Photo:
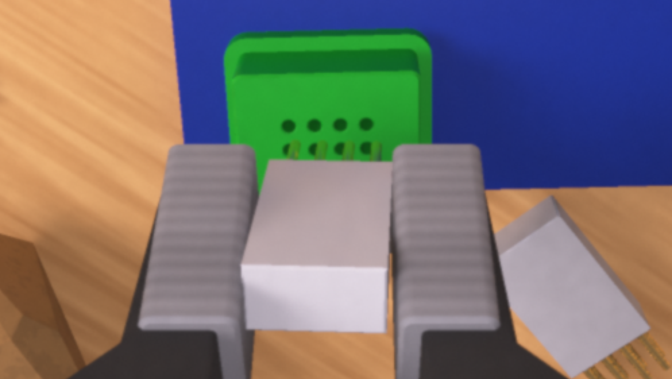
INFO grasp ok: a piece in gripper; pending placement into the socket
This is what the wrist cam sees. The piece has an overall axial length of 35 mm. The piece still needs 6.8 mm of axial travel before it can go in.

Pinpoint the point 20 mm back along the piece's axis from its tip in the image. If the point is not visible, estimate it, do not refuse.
(325,231)

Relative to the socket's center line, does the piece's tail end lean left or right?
left

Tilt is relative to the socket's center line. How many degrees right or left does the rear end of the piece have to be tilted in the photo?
3° right.

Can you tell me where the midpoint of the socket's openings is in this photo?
(328,138)

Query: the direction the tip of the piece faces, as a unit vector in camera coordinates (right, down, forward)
[0.05, -0.47, 0.88]

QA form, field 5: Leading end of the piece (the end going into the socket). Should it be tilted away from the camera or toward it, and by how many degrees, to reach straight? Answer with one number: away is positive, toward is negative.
3°

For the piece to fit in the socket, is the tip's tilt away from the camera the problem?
No

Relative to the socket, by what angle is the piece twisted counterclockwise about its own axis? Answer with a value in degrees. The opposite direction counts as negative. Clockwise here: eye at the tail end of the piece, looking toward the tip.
-1

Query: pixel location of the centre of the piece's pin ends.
(336,157)

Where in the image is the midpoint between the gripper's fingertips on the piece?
(325,194)

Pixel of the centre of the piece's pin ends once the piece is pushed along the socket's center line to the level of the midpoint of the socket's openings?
(336,137)

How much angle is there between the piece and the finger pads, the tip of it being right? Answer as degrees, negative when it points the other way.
3

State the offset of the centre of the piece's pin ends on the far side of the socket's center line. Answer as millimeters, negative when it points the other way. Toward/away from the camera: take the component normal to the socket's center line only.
0
